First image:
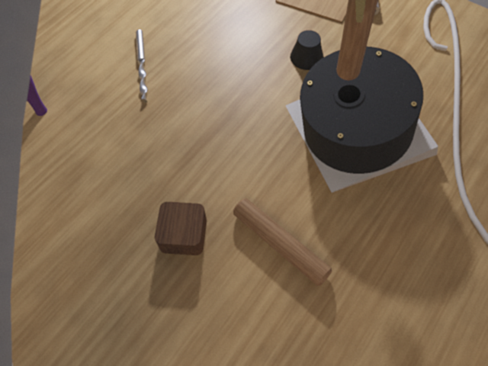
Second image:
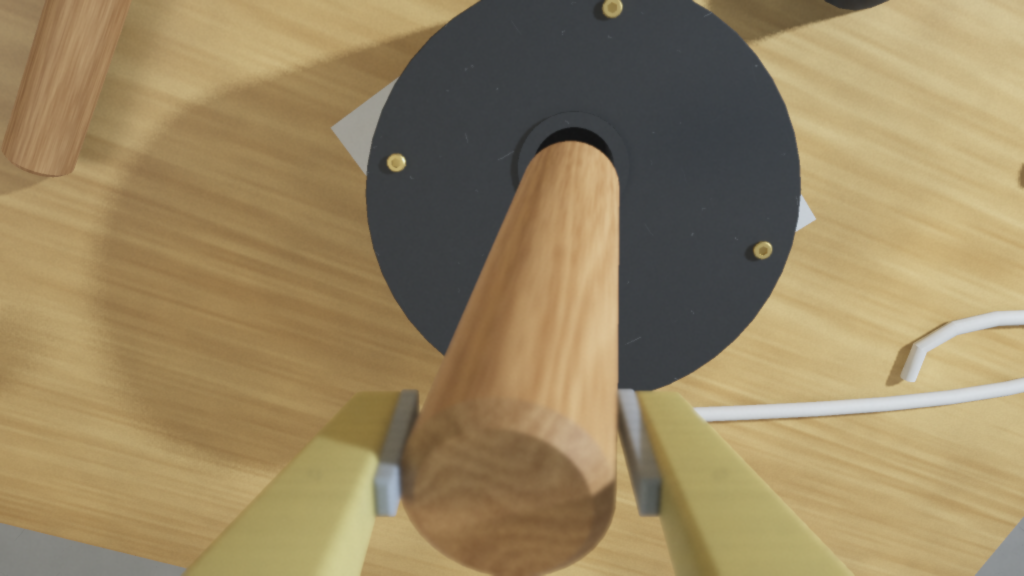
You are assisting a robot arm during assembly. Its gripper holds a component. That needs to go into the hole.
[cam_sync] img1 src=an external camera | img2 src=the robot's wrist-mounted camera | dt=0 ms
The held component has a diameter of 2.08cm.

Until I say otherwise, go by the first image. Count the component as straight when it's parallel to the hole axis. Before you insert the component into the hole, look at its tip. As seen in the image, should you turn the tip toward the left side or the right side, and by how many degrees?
The right side, 6 degrees
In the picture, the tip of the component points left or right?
left
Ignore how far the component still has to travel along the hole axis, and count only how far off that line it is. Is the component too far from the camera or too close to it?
Too close to the camera, by 1.4 mm.
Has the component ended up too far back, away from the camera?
No
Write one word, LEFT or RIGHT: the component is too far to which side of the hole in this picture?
LEFT
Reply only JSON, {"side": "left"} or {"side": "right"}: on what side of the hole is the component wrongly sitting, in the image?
{"side": "left"}
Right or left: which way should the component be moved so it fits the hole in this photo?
right
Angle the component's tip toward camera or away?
toward
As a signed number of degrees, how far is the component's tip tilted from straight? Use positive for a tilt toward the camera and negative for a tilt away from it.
-5°
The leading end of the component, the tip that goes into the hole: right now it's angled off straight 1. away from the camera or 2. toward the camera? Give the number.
1
